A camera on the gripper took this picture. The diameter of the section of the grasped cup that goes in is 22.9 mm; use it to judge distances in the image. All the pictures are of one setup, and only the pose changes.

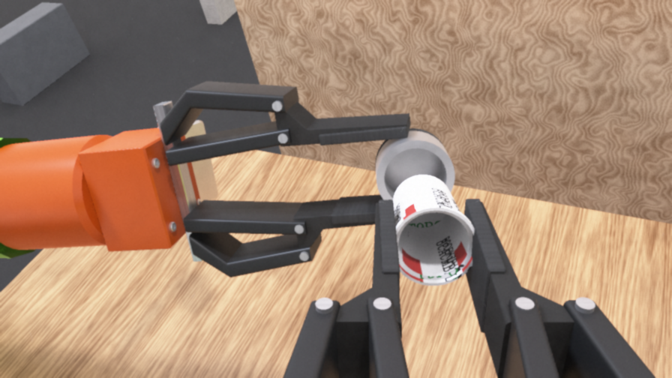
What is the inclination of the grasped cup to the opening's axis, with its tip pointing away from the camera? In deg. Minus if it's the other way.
0
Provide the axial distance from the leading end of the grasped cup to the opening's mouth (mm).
29.7 mm

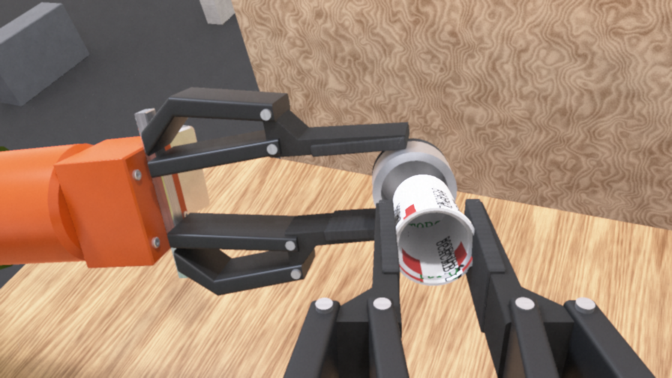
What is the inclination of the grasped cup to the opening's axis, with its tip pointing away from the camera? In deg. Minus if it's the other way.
0
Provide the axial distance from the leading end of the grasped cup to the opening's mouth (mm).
11.1 mm

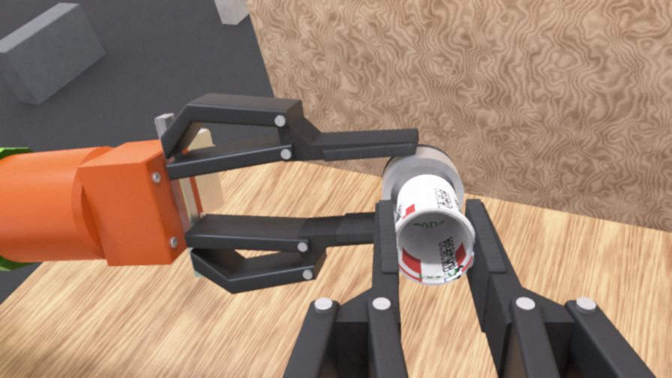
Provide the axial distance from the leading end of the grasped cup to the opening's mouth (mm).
17.7 mm

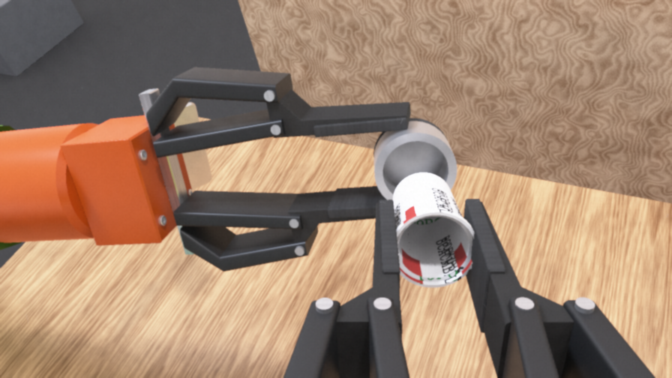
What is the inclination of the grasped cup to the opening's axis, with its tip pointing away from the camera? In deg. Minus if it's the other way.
0
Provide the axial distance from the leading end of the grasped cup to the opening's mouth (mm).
19.4 mm
